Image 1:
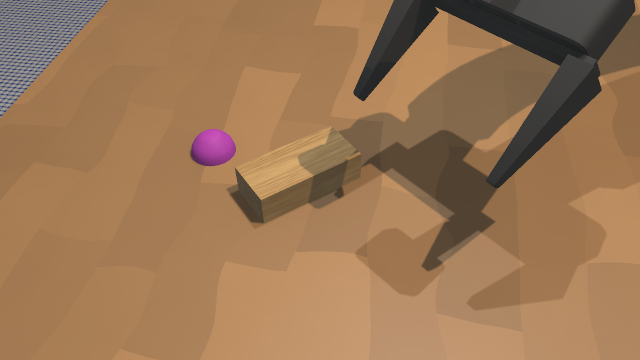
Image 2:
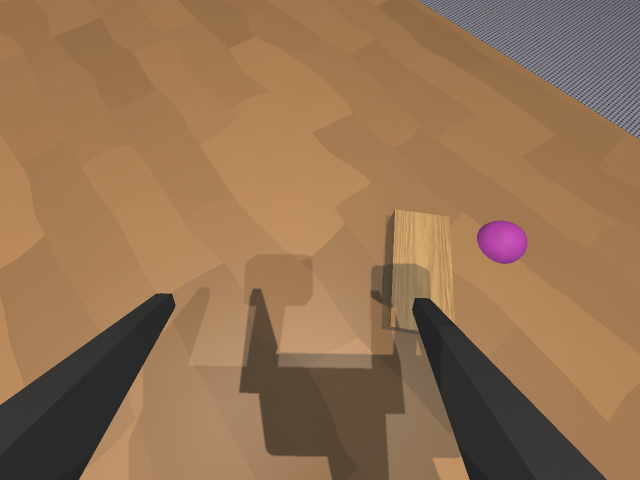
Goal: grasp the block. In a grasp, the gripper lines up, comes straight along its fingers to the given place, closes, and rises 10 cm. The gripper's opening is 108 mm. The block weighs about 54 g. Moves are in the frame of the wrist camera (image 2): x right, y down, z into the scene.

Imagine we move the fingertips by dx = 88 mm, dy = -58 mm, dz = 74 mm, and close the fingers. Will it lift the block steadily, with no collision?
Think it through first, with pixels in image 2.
Open fingertips: (350, 197) and (496, 200)
Their height above the table: 36 mm
Way in: clear.
Between the pads: nothing. They close 10 mm to the side of it.
Answer: No
